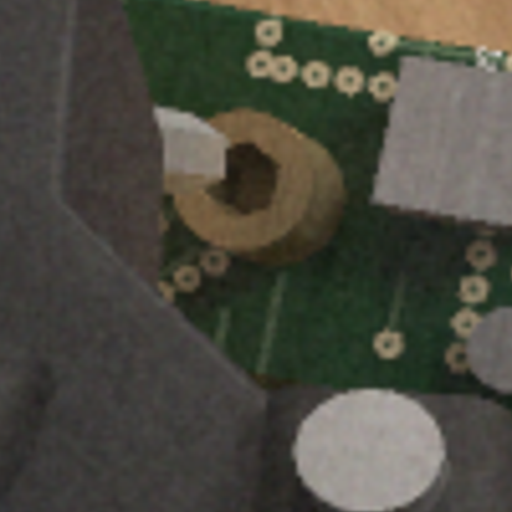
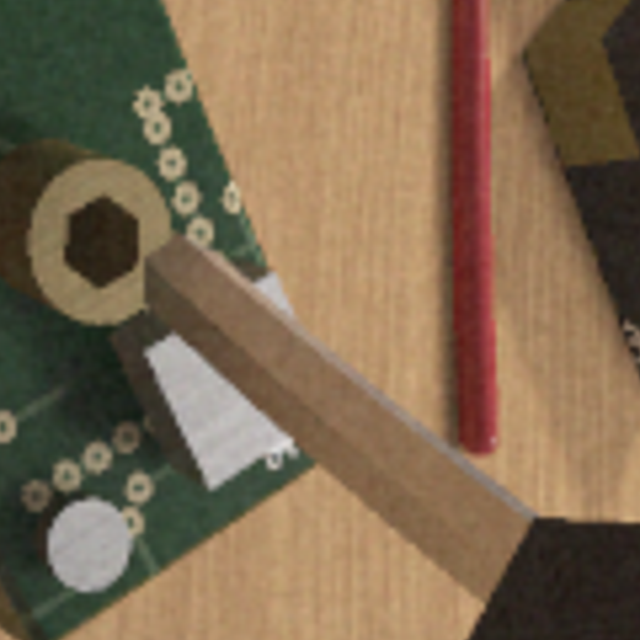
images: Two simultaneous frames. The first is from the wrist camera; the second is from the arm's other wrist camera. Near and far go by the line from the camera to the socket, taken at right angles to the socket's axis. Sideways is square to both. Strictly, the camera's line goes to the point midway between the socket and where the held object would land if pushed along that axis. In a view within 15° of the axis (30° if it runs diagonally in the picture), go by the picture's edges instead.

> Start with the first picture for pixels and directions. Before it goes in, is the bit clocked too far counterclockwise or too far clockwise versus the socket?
counterclockwise

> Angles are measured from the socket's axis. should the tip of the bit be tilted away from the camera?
no

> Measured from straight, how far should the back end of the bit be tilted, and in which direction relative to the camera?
11°, away from the camera

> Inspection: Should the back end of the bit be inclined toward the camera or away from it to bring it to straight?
The back end should be inclined 11° away from the camera.
